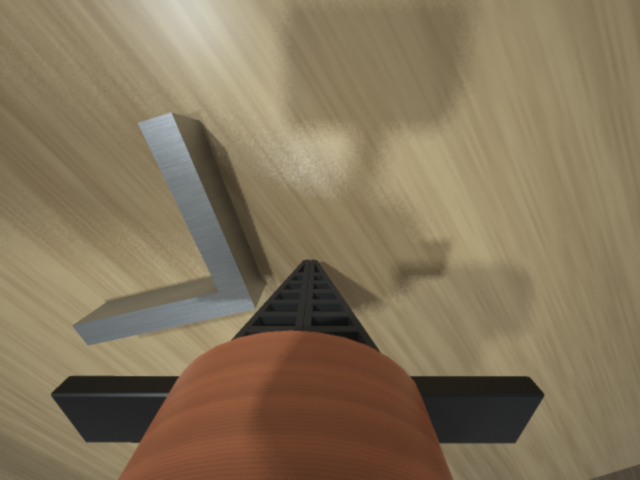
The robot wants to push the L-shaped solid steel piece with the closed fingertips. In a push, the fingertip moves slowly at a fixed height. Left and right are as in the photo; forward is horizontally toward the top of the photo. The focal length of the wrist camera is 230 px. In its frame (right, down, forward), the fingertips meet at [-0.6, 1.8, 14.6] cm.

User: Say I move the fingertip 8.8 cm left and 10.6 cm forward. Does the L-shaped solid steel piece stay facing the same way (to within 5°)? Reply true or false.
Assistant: false
